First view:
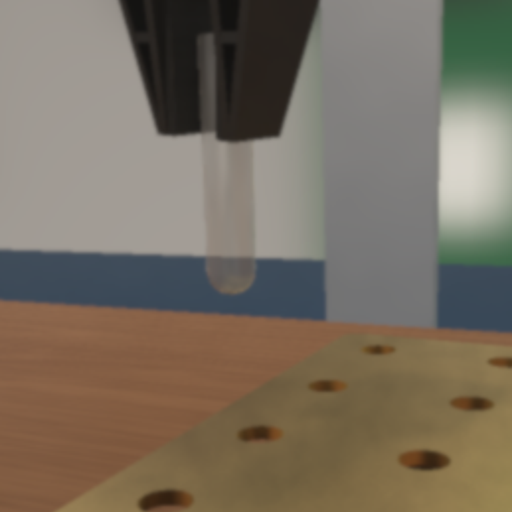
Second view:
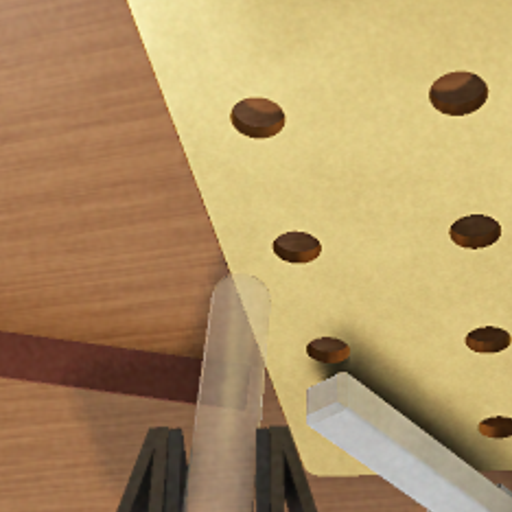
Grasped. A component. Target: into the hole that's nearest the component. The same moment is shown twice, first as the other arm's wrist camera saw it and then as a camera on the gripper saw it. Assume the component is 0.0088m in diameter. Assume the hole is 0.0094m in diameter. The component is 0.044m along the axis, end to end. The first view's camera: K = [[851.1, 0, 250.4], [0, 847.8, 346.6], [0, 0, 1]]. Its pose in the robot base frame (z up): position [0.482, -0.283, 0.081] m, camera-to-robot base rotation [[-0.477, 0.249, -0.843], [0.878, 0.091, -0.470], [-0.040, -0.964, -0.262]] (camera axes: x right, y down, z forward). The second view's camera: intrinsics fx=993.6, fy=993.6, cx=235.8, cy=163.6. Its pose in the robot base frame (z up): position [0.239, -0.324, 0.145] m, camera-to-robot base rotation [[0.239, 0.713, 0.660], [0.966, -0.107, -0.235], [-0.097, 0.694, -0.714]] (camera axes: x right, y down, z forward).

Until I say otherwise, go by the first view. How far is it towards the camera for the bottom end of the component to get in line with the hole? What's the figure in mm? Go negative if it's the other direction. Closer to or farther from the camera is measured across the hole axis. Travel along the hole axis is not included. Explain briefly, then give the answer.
The first view: tip at (232, 292), hole at (260, 434)
The second view: tip at (243, 279), hole at (257, 118)
Let g be the gap along the axis, d the offset away from the first view's camera, and s the offset to the right in the first view
s ≈ -4.2 mm
In the first view it looks 25.9 mm out along the axis: 0.93 g + 0.36 d = 25.9
In the second view it looks 24.5 mm out along the axis: 0.66 g - 0.5 d - 0.55 s = 24.5
Solving: g = 29.8 mm, d = -5.0 mm
Answer: -5.0

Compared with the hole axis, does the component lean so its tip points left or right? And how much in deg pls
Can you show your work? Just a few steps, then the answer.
Tip at (232, 292)
20 mm back along its center line: (228, 181)
If it were straight, that would be at (226, 182)
The difference has a component of 1.7 px right
At about 5.68 px/mm, that's 1.7 / 5.68 = 0.3 mm
Its rear end leans asin(0.3 / 20) = 1° that way, so its tip points left
Answer: Left, 1°

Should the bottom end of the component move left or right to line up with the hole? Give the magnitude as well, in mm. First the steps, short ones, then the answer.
Tip at (232, 292), hole at (260, 434)
Gap along the axis ≈ 29.6 mm
Pushed straight in, it lands at (239, 444)
Its miss has a component of 21.4 px left
Scale that way ≈ 5.15 px/mm
Offset = 21.4 / 5.15 = 4.2 mm
Answer: Right, 4.2 mm

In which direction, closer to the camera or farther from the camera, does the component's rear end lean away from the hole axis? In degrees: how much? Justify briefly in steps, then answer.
If it were straight, the component would be seen about 79° from end-on
It's seen about 79° from end-on
Its rear end leans 79 - 79 = 0°
Answer: 0°
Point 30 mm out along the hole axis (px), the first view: (254, 284)
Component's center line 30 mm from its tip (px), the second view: (223, 457)
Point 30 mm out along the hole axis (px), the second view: (241, 253)
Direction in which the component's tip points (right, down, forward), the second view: [0.09, -0.68, 0.72]
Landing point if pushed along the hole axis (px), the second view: (259, 146)
